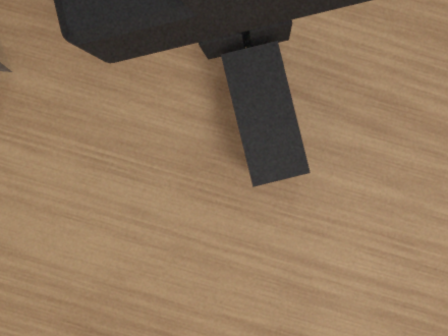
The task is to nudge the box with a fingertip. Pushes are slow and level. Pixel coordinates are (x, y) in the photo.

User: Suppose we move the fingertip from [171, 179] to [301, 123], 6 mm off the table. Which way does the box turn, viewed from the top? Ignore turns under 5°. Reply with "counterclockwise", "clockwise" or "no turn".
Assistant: counterclockwise
